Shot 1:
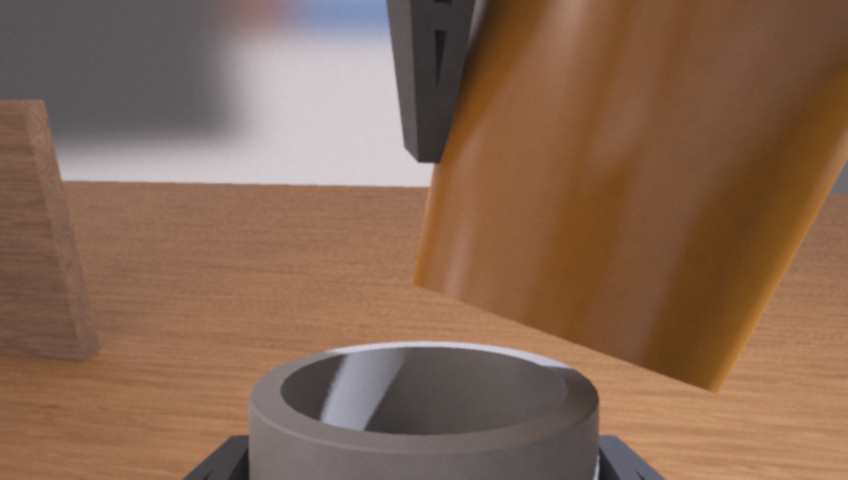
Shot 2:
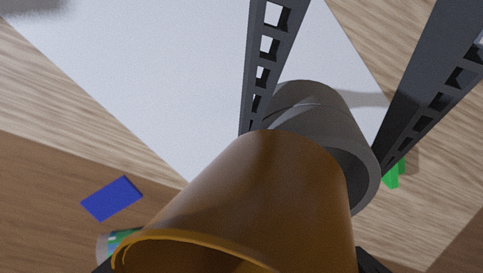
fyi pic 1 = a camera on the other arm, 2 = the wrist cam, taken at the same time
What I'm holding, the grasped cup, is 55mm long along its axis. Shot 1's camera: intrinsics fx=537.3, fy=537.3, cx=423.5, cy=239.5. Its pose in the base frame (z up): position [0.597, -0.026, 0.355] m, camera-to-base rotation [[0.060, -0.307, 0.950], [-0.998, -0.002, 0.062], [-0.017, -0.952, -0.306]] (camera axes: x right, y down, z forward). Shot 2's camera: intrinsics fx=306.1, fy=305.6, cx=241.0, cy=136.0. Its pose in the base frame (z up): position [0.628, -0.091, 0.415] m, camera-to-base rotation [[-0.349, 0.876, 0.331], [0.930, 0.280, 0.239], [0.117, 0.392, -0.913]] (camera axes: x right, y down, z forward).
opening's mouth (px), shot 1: [424, 379]
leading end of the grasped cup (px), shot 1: [553, 334]
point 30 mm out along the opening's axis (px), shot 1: [424, 222]
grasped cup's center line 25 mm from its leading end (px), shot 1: [600, 195]
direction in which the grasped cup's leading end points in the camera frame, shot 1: [-0.34, 0.94, -0.08]
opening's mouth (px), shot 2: [310, 190]
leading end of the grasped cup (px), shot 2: [280, 181]
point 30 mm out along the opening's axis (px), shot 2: [326, 248]
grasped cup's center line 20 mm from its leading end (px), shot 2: [266, 220]
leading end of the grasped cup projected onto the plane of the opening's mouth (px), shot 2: [277, 162]
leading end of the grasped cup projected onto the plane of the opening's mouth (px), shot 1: [552, 400]
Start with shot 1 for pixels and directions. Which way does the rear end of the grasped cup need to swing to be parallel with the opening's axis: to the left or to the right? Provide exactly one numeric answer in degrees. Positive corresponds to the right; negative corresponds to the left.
-19
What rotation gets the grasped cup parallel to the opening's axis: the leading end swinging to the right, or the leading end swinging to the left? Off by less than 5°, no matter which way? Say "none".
right
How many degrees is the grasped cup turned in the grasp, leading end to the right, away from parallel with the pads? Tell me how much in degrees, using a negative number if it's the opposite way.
-21
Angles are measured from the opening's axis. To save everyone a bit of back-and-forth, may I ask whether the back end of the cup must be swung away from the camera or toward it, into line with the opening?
Toward
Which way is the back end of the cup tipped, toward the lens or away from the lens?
Away from the lens
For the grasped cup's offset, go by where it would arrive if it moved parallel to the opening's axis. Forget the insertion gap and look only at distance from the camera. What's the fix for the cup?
Move it away from the camera.
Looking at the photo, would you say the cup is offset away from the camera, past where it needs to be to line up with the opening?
No
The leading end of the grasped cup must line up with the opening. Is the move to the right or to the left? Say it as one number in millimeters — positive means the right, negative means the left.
-23.0
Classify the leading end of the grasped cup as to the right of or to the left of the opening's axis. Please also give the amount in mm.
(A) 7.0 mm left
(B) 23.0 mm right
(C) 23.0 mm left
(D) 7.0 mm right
B
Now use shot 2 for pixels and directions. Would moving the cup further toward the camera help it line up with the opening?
No
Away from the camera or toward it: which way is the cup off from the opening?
toward
